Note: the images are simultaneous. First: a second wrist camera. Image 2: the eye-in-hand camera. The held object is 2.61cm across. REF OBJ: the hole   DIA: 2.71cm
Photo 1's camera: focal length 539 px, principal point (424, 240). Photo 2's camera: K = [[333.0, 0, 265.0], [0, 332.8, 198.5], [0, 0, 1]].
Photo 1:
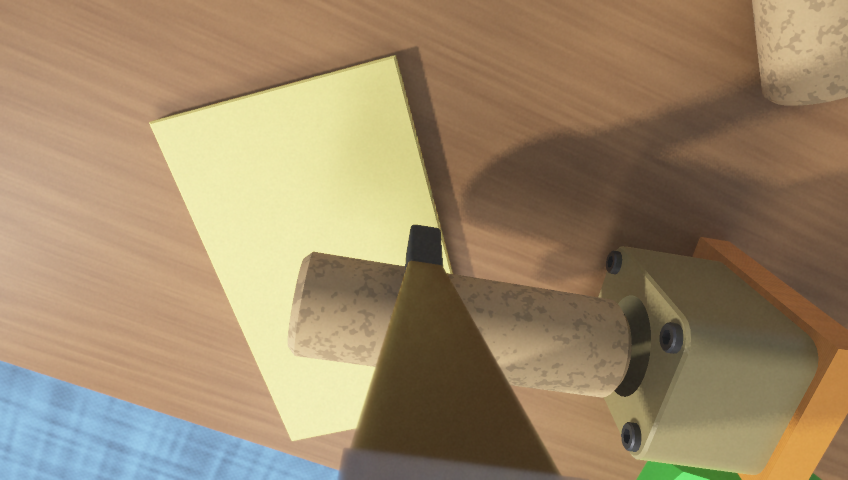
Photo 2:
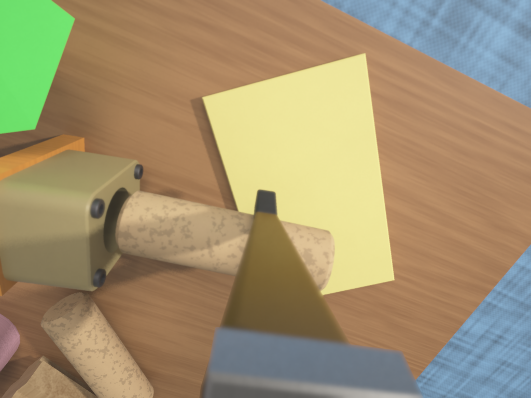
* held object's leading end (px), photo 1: (609, 348)
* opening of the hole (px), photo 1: (625, 345)
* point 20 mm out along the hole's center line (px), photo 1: (553, 334)
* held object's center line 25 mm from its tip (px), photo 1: (520, 335)
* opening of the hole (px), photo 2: (117, 219)
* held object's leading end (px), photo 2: (128, 220)
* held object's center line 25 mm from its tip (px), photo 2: (188, 233)
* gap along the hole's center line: 4.6 mm
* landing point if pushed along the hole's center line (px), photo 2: (116, 219)
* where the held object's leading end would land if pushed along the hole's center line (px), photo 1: (626, 350)

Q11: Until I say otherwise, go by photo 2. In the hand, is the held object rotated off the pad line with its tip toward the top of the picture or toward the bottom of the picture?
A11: up

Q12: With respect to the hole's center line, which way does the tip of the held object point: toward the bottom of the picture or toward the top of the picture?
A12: up

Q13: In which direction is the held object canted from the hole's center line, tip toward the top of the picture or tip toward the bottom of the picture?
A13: up

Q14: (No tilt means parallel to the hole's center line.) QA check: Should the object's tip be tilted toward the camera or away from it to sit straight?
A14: The tip should be tilted 2° toward the camera.

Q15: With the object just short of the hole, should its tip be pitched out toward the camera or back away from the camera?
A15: Out toward the camera

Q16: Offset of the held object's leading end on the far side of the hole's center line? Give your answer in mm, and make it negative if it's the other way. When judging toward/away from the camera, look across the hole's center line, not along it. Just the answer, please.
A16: -1.5
